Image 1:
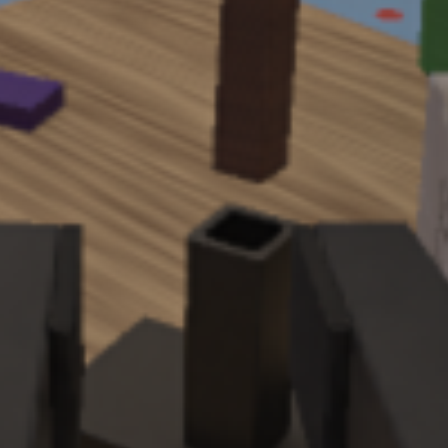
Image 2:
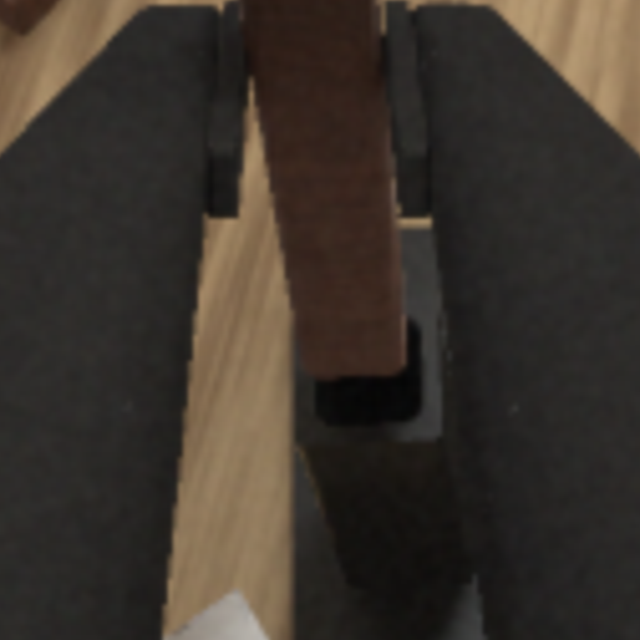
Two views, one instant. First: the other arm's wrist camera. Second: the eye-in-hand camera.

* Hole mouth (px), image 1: (244, 230)
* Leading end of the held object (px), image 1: (249, 167)
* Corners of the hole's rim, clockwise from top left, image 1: (200, 235), (232, 209), (287, 225), (256, 252)
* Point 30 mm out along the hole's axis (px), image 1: (249, 48)
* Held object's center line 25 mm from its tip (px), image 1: (260, 8)
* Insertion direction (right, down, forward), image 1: [-0.01, 0.93, 0.36]
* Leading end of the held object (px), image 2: (352, 326)
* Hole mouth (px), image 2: (366, 369)
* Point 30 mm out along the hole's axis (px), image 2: (325, 220)
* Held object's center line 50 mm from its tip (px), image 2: (314, 28)
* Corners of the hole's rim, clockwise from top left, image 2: (313, 320), (417, 315), (421, 419), (314, 424)
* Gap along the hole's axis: 10.9 mm
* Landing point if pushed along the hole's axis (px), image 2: (366, 376)
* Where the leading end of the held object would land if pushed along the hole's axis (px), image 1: (247, 231)

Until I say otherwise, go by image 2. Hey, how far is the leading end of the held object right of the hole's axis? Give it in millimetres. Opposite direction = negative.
-0.2

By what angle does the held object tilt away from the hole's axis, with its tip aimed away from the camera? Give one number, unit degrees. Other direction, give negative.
1

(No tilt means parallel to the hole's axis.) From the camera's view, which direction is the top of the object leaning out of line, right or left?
Right
